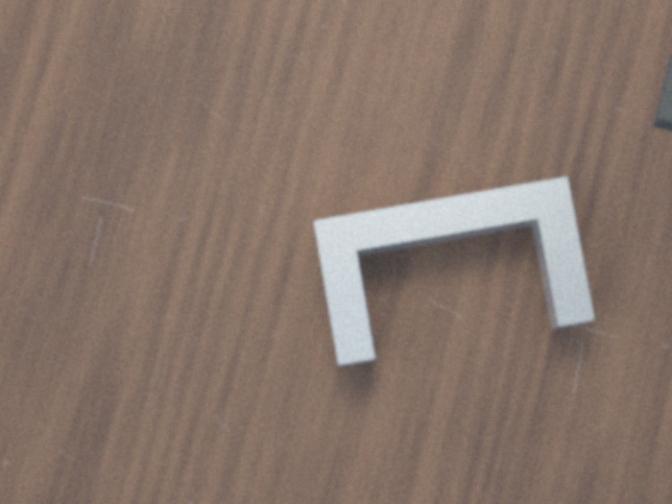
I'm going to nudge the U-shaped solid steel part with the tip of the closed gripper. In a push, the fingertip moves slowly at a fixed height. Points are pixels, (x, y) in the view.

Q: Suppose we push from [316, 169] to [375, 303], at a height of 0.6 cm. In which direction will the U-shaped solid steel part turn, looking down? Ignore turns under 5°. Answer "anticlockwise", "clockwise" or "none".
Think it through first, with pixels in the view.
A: In the view, it goes mostly down.
The center of mass is at [448, 252].
The push's line passes left of the center of mass.
Pushing down, left of the center of mass, turns it counterclockwise.
Answer: anticlockwise
